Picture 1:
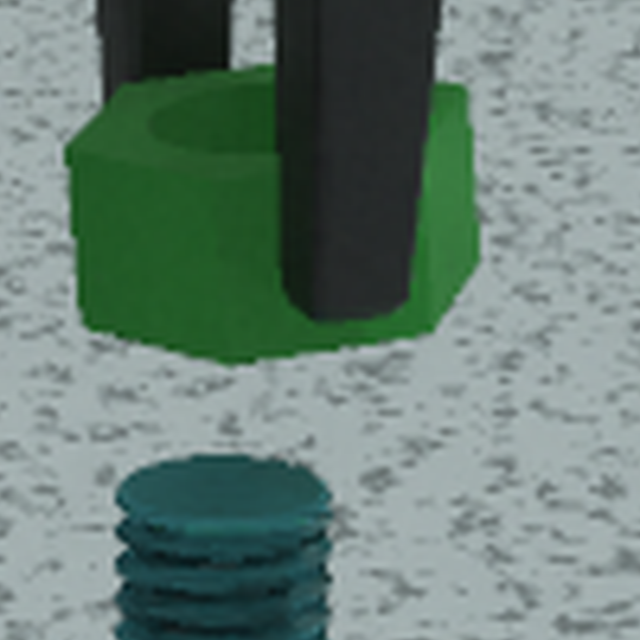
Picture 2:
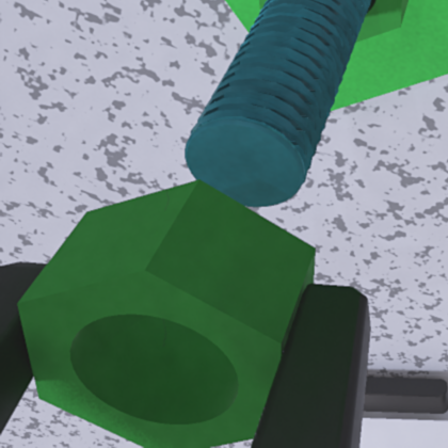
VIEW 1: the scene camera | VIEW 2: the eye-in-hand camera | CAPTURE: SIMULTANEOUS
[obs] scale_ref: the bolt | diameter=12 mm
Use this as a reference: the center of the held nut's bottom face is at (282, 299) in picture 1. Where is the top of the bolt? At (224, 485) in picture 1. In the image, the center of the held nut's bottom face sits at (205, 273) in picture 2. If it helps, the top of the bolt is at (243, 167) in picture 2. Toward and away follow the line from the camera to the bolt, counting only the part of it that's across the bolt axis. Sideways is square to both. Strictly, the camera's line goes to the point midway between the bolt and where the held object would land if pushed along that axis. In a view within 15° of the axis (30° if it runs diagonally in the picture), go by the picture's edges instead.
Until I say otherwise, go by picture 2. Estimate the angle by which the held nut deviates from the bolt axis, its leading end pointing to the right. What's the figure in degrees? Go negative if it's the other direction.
2
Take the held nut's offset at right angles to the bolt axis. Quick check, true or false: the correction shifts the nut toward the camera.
True
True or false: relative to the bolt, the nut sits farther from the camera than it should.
True
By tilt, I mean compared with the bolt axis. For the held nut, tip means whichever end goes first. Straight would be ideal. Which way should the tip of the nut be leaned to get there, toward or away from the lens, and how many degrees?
Toward the lens, 5°
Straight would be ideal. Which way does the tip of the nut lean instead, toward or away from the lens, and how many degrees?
Away from the lens, 5°
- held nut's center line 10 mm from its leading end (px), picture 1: (268, 120)
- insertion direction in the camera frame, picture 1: [-0.01, 0.96, 0.29]
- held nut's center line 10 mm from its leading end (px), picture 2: (156, 370)
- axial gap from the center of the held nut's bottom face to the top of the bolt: 10.3 mm
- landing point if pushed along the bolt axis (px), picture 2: (243, 189)
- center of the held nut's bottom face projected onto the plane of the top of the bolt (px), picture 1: (280, 482)
